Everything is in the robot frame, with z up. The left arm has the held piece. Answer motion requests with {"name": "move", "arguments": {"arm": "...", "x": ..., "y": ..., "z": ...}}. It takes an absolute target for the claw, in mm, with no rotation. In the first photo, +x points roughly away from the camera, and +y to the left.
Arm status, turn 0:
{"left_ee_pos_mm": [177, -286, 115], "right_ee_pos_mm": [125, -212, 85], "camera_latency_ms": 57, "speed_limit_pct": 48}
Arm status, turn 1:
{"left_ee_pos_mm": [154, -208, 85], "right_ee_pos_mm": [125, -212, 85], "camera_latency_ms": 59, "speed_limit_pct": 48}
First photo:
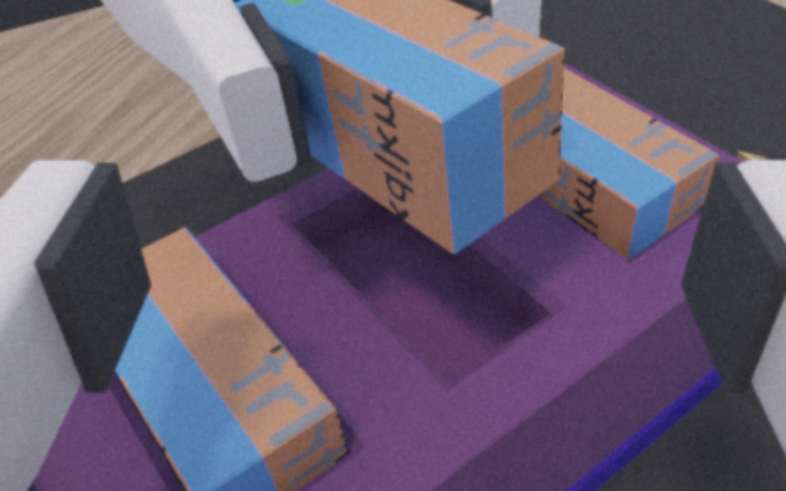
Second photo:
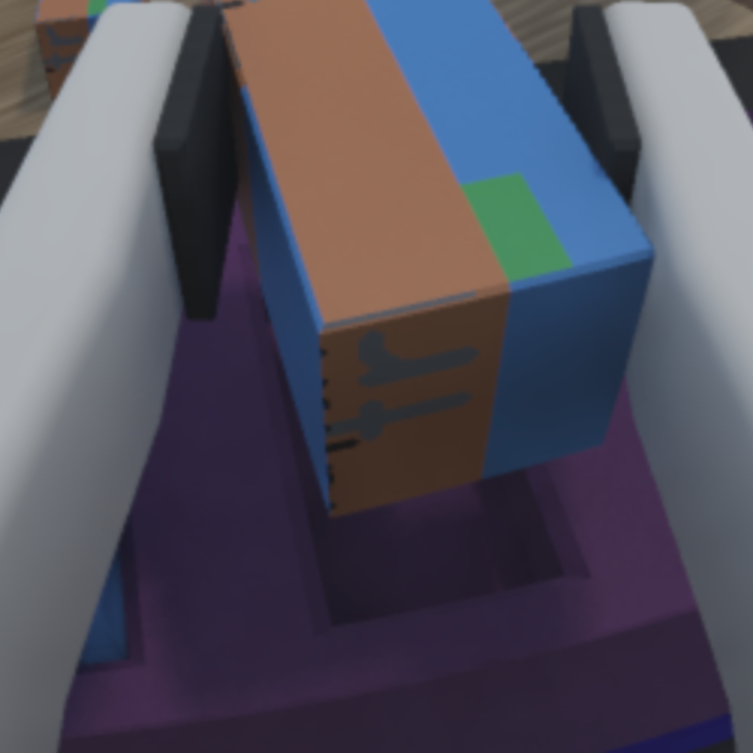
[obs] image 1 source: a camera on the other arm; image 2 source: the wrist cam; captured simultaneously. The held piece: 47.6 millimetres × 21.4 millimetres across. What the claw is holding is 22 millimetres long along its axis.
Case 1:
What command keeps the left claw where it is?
{"name": "move", "arguments": {"arm": "left", "x": 154, "y": -208, "z": 85}}

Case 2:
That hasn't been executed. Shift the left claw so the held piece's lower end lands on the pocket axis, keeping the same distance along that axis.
{"name": "move", "arguments": {"arm": "left", "x": 151, "y": -208, "z": 85}}
